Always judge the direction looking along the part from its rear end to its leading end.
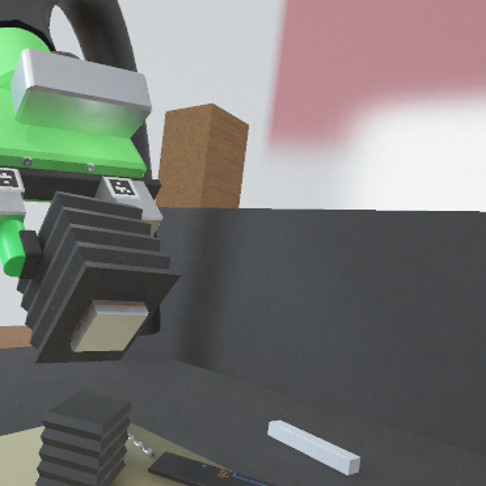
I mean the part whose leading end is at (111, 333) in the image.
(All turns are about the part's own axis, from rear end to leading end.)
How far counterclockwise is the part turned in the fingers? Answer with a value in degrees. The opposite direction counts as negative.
6.9
